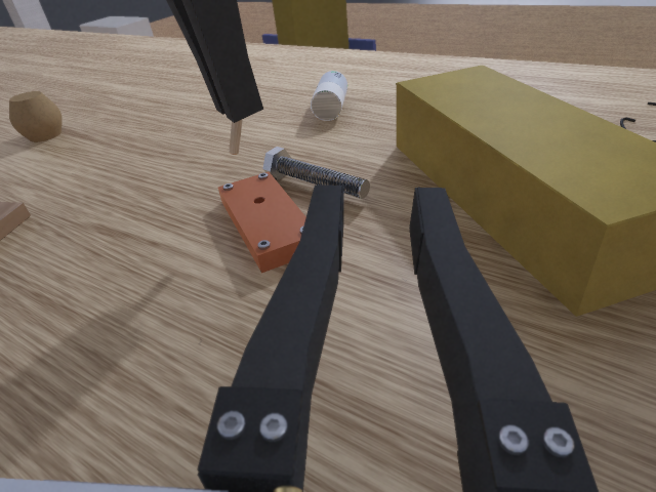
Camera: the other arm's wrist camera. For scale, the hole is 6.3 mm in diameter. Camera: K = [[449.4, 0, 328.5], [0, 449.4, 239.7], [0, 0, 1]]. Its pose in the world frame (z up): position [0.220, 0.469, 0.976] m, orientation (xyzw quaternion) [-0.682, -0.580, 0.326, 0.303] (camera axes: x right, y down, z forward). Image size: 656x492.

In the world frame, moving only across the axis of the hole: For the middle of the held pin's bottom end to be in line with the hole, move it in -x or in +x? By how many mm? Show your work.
Move right ≈ 8.1 mm, along [-0.14, 0.99, 0.00]
Move away from the camera ≈ -8.7 mm, along [-0.99, -0.14, 0.00]
x: 8.1 × -0.14 + -8.7 × -0.99 = 7.5 mm
Final answer: +x, 7.5 mm
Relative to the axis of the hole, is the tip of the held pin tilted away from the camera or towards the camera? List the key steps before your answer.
Tip at (233, 153)
10 mm back along its center line: (235, 136)
If it were straight, that would be at (229, 137)
The difference has a component of 0.7 px away from the camera
At about 0.72 px/mm, that's 0.7 / 0.72 = 1.0 mm
Its rear end leans asin(1.0 / 10) = 6° that way, so its tip points towards the camera
Final answer: towards
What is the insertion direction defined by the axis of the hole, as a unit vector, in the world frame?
[0.00, 0.00, -1.00]
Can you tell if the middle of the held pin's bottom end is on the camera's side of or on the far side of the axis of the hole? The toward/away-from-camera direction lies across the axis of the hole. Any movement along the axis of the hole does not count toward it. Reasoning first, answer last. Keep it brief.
Tip at (233, 153), hole at (259, 200)
Gap along the axis ≈ 27.7 mm
Pushed straight in, it lands at (243, 195)
Its miss has a component of 7.4 px away from the camera
Scale that way ≈ 0.86 px/mm
Offset = 7.4 / 0.86 = 8.6 mm
Final answer: far side
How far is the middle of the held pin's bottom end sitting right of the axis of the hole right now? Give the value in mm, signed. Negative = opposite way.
-8.1
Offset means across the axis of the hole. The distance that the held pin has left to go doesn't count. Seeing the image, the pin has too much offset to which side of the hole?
The left
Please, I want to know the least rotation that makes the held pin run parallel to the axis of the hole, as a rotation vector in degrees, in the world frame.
[18, 9, 0]
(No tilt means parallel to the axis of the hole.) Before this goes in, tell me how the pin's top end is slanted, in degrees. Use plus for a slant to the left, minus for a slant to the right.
-19°
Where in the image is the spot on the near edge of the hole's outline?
(259, 202)
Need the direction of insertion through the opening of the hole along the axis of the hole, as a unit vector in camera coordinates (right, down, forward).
[0.09, 0.79, 0.60]
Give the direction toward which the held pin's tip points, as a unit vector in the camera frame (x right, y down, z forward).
[-0.20, 0.88, 0.44]
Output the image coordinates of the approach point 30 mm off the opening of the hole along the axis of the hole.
(248, 153)
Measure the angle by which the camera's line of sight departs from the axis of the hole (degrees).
59°
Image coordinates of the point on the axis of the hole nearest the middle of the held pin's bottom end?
(249, 157)
